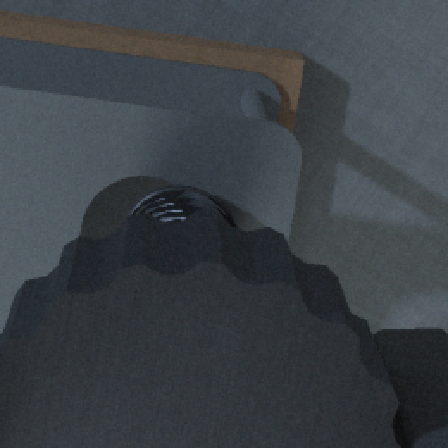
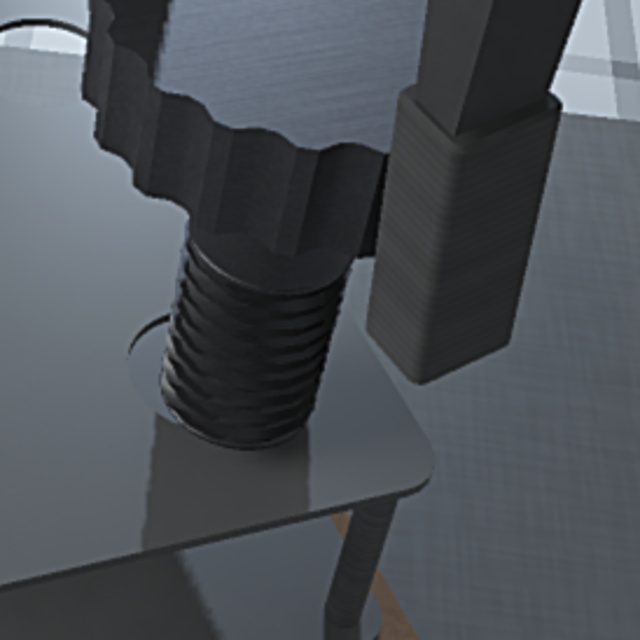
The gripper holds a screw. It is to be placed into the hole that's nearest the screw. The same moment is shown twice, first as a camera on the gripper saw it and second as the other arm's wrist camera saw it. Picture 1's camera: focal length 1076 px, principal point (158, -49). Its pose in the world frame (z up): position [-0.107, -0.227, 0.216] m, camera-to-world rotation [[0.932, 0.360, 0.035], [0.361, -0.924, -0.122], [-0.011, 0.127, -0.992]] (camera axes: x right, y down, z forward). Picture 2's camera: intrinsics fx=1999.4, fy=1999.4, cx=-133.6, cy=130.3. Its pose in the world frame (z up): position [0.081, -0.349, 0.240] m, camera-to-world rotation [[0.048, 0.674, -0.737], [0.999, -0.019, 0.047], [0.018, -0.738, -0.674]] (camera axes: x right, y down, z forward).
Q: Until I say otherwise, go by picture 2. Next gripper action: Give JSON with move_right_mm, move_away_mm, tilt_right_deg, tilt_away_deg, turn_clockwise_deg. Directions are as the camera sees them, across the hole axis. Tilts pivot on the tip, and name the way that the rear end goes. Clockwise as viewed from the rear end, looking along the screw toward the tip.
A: {"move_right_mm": -4.0, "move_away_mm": 4.7, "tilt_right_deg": 0, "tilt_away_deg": 0, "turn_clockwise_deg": 0}
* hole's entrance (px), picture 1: (142, 236)
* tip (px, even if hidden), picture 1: (179, 240)
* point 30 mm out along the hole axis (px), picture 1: (137, 319)
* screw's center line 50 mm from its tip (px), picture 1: (183, 405)
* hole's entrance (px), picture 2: (208, 369)
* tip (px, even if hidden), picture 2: (236, 393)
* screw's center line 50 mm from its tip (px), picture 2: (300, 96)
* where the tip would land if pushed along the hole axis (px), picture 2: (233, 402)
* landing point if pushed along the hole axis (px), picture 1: (179, 235)
